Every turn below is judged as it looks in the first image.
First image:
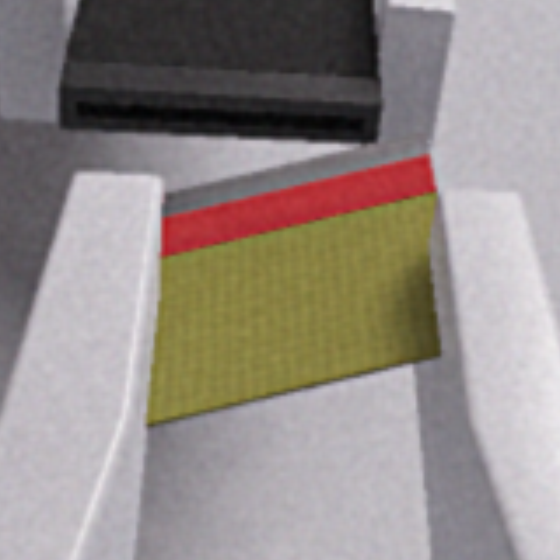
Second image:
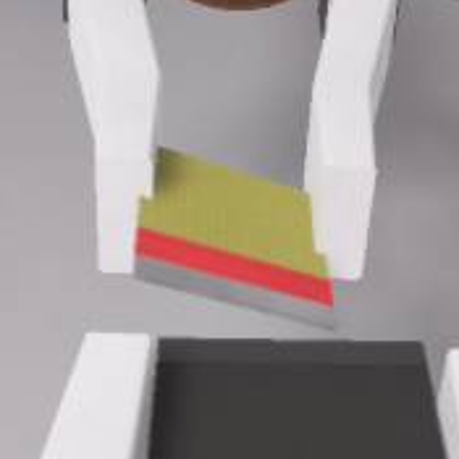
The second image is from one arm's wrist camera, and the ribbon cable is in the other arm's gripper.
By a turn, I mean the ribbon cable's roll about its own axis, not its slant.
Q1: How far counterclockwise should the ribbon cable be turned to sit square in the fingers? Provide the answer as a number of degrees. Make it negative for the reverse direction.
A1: -19
